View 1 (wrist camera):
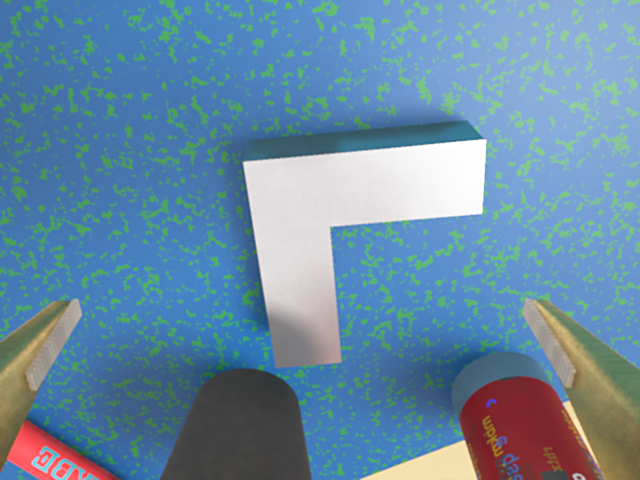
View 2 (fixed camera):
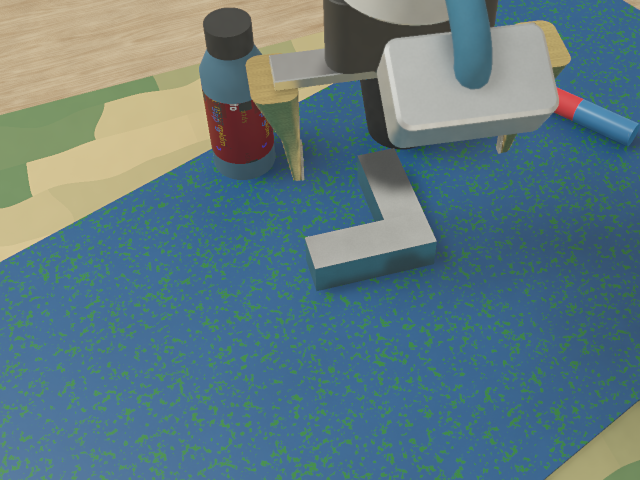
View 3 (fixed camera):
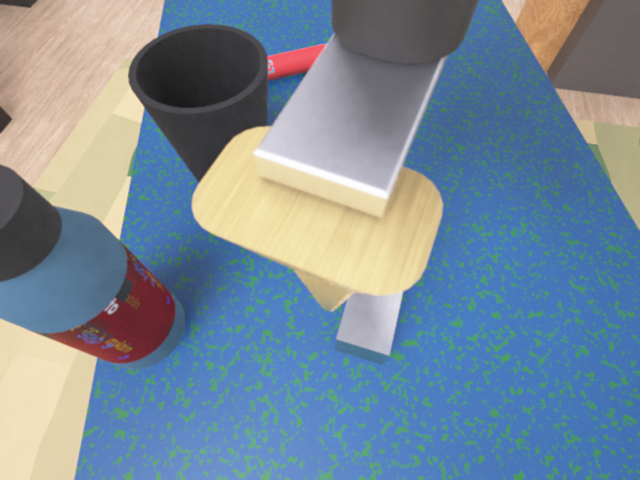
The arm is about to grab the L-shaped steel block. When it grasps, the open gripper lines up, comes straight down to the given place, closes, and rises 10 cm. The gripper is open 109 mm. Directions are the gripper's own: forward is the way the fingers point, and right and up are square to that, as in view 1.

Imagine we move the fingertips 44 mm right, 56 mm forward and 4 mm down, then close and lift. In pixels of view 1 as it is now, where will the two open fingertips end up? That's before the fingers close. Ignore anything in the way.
[273, 222] and [593, 222]

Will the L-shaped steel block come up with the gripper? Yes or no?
No

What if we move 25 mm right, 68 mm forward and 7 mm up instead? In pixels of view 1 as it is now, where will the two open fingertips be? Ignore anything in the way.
[219, 177] and [532, 178]

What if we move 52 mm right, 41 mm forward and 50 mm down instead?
[297, 359] and [604, 358]

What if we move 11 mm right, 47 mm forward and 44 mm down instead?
[182, 335] and [488, 334]

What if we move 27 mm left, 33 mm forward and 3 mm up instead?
[25, 233] and [398, 233]

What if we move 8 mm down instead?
[84, 334] and [515, 333]

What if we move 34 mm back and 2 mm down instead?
[21, 418] and [582, 414]

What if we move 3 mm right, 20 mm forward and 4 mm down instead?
[119, 276] and [508, 276]

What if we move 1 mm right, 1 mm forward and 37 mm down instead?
[111, 416] and [504, 413]
